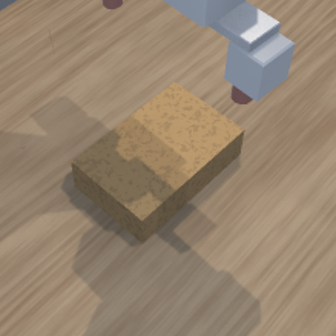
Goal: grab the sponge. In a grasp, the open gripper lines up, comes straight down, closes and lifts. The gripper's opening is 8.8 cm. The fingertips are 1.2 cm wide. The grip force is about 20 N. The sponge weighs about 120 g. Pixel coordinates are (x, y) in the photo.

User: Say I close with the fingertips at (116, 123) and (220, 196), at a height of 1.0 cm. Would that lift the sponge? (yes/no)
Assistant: yes
